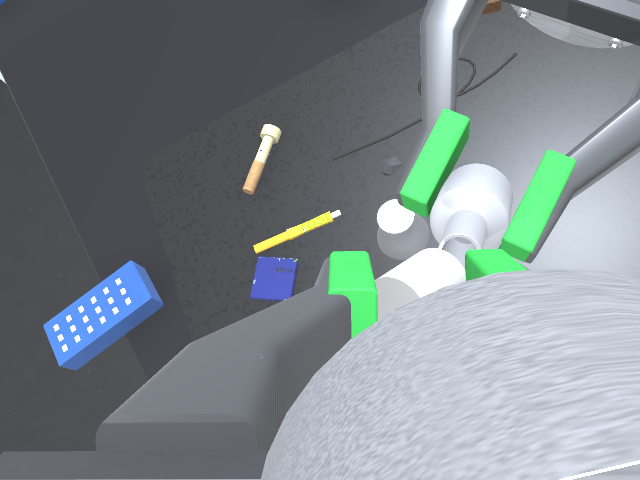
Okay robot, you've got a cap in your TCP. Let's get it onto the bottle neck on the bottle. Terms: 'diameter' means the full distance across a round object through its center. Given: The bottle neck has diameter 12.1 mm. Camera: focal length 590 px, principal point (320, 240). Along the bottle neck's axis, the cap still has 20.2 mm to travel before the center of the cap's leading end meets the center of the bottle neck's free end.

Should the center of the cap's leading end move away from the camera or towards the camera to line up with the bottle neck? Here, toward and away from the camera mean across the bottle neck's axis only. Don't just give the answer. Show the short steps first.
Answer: Leading end at (439, 279), bottle neck at (459, 253)
Gap along the axis ≈ 20.2 mm
Pushed straight on, it lands at (450, 245)
Its miss has a component of 4.6 px towards the camera
Scale that way ≈ 3.2 px/mm
Offset = 4.6 / 3.2 = 1.4 mm
So: Away

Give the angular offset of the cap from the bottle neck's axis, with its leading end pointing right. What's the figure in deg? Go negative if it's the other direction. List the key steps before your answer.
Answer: Leading end at (439, 279)
10 mm back along its center line: (418, 294)
If it were straight, that would be at (432, 298)
The difference has a component of 15.1 px left
At about 4.27 px/mm, that's 15.1 / 4.27 = 3.5 mm
Its rear end leans asin(3.5 / 10) = 20° that way, so its leading end points right
So: 20

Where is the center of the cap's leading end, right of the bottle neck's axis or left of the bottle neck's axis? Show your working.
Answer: Leading end at (439, 279), bottle neck at (459, 253)
Gap along the axis ≈ 20.2 mm
Pushed straight on, it lands at (450, 245)
Its miss has a component of 10.7 px left
Scale that way ≈ 3.65 px/mm
Offset = 10.7 / 3.65 = 2.9 mm
So: Left

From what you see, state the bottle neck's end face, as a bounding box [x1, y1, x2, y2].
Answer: [437, 233, 481, 272]

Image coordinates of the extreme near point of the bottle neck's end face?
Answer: (465, 234)

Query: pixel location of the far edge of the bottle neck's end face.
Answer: (453, 271)

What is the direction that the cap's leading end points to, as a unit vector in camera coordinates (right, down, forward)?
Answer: [0.65, -0.32, 0.69]

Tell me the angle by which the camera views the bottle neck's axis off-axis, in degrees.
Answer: 27 degrees

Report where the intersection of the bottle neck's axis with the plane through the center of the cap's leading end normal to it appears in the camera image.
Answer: (449, 287)

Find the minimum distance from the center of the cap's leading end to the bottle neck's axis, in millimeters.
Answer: 3.3 mm
